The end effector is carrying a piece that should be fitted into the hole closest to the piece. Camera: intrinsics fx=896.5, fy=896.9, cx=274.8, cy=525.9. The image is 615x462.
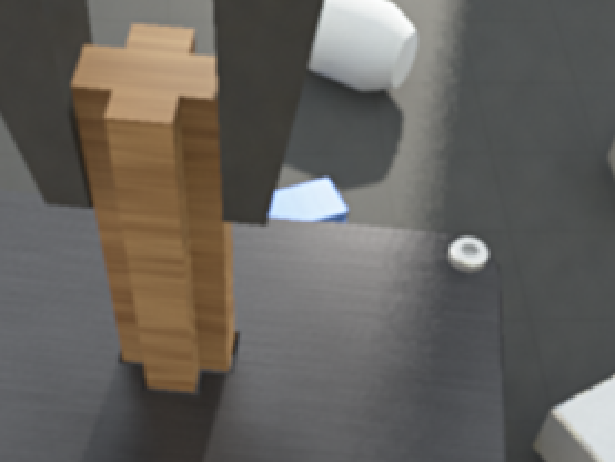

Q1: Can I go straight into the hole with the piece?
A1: Yes. It's lined up and straight, so push it straight in.

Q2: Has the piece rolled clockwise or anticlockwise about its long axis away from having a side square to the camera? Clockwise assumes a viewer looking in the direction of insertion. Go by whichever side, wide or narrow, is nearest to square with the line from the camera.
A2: Clockwise
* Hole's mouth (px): [179, 346]
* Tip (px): [179, 347]
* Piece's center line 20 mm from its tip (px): [169, 247]
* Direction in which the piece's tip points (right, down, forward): [-0.03, 0.48, 0.88]

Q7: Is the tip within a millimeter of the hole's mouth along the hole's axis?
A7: Yes
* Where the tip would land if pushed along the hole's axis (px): [179, 348]
